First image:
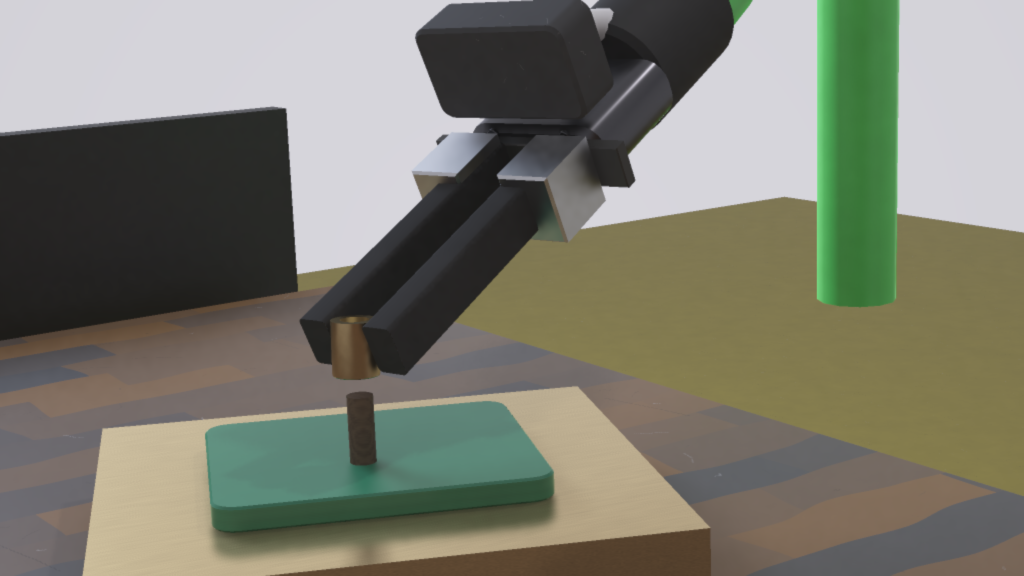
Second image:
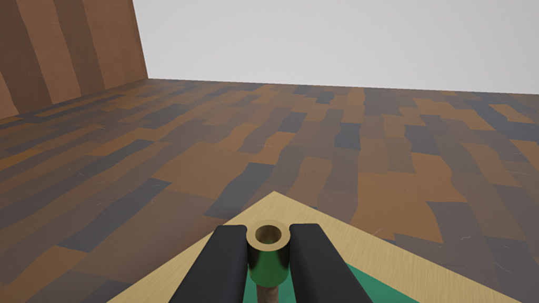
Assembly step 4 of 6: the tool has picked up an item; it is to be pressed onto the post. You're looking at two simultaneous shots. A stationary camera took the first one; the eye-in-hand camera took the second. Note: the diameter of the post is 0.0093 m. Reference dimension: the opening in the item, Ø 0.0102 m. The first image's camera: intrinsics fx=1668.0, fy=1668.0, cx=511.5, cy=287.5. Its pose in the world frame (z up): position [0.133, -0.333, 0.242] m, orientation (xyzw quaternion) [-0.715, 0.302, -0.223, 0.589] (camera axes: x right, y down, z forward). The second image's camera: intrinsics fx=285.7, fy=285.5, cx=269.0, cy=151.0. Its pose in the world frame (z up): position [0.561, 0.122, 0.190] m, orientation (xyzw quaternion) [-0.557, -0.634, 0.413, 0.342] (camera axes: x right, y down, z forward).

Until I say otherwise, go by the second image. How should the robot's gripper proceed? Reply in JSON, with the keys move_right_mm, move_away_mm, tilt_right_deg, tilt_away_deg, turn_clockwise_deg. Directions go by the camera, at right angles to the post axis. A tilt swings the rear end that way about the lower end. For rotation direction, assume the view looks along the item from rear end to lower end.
{"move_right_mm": -0.9, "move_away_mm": 0.0, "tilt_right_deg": -1, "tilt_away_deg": 3, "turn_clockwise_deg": 0}
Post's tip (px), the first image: (359, 395)
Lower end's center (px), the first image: (356, 375)
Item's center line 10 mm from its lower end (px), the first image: (355, 346)
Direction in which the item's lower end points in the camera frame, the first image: [0.02, 0.99, 0.16]
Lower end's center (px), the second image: (268, 269)
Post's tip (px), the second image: (267, 282)
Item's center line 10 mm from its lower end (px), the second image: (268, 252)
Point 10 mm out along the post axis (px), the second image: (266, 264)
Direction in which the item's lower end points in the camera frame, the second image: [0.01, 0.89, 0.46]
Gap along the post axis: 7.1 mm
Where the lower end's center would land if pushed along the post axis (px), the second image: (269, 282)
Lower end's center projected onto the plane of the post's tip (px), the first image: (357, 394)
